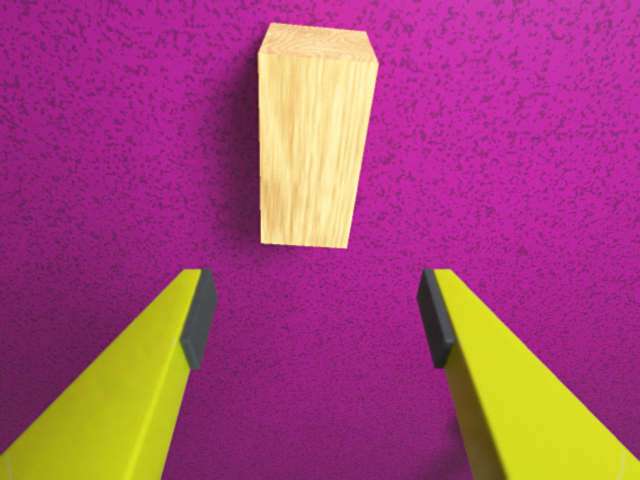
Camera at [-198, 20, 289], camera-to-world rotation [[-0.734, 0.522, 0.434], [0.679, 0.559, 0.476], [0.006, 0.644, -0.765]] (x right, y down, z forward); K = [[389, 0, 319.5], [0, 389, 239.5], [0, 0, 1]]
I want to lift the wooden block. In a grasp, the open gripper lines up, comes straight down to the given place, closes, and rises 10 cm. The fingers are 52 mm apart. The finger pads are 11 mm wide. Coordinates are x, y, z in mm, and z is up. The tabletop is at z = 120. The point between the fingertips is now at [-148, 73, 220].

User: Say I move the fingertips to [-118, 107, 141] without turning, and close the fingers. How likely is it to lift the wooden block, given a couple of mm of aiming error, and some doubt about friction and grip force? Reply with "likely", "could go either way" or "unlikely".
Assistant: unlikely

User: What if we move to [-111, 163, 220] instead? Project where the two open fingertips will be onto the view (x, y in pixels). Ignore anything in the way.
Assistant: [337, 438] and [465, 437]

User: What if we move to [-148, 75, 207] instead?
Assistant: [228, 252] and [413, 252]

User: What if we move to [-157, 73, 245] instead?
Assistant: [216, 354] and [479, 353]

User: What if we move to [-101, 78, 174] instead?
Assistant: [175, 261] and [304, 260]

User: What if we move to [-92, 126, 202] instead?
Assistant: [242, 379] and [367, 378]

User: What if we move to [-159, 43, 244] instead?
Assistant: [74, 261] and [401, 261]

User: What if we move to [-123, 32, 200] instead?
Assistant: [50, 195] and [241, 196]
